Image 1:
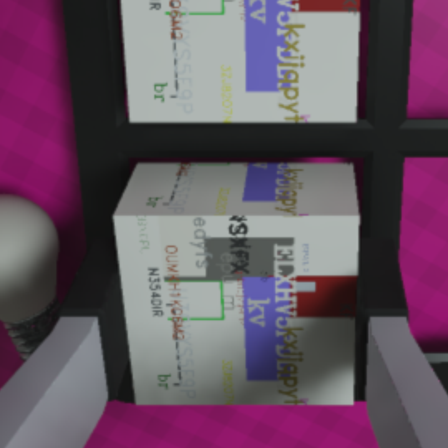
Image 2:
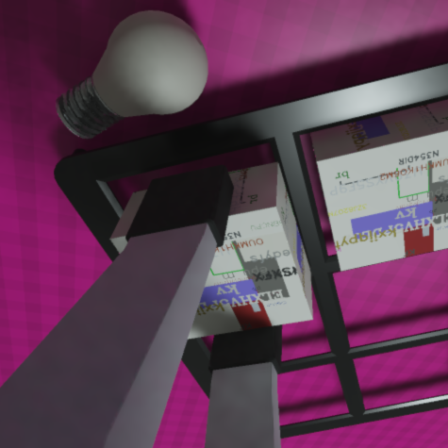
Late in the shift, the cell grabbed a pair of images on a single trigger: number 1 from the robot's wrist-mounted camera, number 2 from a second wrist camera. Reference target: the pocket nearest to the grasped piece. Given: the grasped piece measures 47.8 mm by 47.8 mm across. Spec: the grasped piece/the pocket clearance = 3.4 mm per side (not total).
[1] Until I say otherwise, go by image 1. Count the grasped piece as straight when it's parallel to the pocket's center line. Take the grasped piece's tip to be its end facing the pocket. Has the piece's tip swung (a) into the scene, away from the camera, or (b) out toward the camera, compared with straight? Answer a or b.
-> b
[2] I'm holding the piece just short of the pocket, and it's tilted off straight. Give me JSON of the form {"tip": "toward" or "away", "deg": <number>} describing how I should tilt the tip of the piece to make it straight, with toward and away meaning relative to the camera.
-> {"tip": "away", "deg": 4}
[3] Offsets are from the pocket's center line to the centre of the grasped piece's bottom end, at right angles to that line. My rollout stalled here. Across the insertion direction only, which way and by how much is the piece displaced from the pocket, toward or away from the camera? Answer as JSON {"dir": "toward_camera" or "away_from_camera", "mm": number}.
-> {"dir": "toward_camera", "mm": 5.1}
